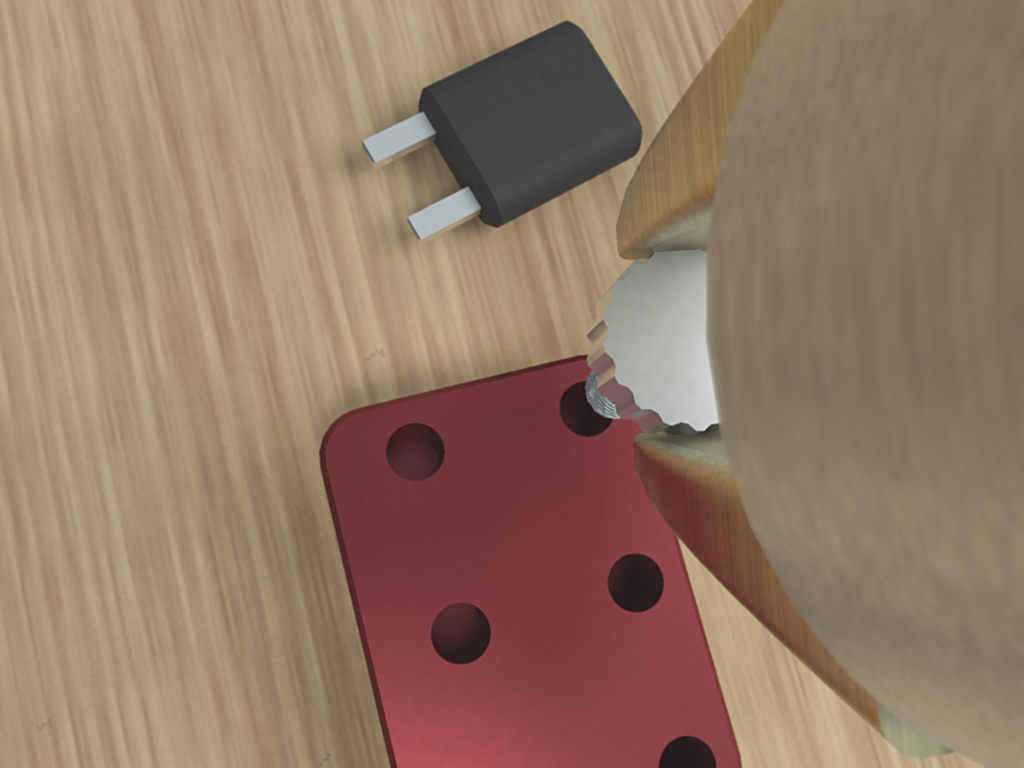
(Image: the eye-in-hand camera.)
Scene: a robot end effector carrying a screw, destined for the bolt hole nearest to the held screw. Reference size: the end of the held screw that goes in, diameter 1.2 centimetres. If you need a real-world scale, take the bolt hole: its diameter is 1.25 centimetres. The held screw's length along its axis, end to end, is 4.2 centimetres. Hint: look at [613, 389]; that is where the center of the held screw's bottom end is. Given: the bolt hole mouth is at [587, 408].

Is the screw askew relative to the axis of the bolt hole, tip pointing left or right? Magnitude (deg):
left, 3°
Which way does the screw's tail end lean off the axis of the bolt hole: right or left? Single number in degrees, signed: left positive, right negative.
-3
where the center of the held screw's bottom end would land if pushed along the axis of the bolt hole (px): [587, 409]
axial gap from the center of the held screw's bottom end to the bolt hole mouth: 24.3 mm
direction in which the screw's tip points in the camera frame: [-0.18, 0.20, 0.96]
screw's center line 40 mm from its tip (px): [690, 338]
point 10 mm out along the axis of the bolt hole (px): [597, 401]
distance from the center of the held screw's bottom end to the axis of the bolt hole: 0.0 mm
